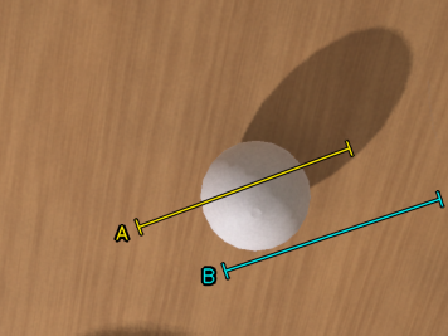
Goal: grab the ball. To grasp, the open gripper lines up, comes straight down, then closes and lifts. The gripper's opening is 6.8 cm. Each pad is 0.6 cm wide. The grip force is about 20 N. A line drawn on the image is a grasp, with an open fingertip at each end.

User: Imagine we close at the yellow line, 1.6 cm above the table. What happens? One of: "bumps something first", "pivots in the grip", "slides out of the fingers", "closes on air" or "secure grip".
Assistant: secure grip
